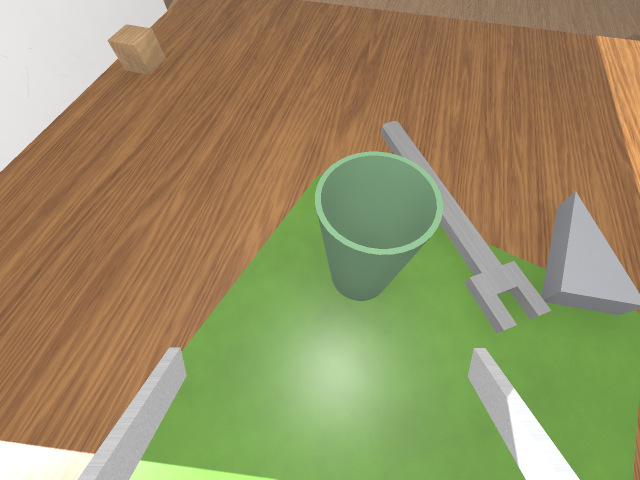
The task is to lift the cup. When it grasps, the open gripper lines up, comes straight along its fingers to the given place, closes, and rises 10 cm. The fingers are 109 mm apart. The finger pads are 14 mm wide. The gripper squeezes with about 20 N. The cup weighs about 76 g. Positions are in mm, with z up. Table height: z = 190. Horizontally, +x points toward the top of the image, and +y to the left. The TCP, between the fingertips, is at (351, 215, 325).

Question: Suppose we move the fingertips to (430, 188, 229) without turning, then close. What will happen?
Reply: It's held firmly, and lifts cleanly.

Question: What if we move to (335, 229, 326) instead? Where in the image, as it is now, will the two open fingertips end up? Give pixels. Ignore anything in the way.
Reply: (134, 408) and (440, 410)

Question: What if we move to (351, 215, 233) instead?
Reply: (242, 379) and (410, 379)

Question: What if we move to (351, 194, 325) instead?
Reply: (239, 359) and (525, 360)
